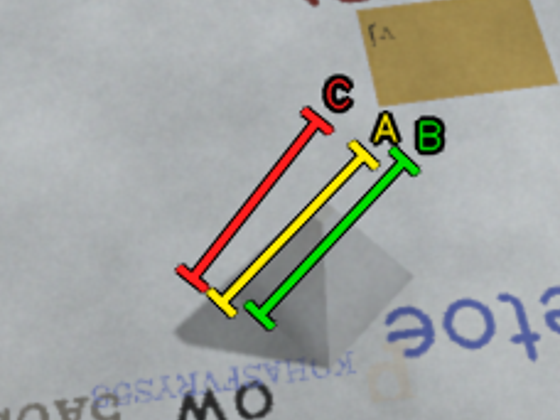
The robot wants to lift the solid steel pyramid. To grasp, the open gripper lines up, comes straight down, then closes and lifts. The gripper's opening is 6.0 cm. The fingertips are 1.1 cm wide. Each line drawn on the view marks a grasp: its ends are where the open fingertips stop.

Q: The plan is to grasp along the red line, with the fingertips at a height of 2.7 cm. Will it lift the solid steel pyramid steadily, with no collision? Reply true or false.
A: false
